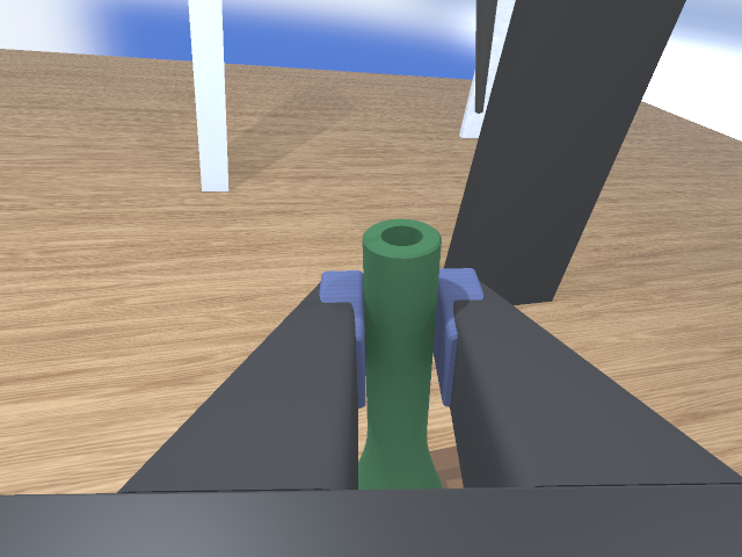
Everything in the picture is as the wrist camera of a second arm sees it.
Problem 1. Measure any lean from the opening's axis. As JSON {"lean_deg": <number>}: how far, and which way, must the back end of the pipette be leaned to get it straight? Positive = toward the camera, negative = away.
{"lean_deg": -10}

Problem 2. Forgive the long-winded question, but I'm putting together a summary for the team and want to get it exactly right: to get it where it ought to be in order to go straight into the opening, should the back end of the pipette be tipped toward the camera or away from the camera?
Away

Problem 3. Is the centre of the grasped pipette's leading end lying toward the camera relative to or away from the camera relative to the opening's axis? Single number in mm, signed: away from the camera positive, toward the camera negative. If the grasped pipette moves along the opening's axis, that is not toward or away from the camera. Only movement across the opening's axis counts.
5.0

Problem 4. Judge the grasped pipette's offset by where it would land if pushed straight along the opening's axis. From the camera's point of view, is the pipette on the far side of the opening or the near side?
The far side

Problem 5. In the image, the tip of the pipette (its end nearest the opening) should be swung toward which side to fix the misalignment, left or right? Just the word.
left

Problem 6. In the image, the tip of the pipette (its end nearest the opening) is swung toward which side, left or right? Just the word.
right
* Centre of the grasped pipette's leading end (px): [479, 111]
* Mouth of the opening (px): [401, 235]
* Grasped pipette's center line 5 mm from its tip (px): [481, 76]
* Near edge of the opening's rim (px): [399, 246]
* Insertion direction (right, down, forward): [0.02, 0.84, 0.55]
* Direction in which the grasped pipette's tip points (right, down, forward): [0.10, 0.73, 0.68]
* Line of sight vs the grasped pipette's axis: 65°
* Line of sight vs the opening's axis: 61°
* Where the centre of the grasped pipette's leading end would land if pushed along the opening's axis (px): [466, 224]
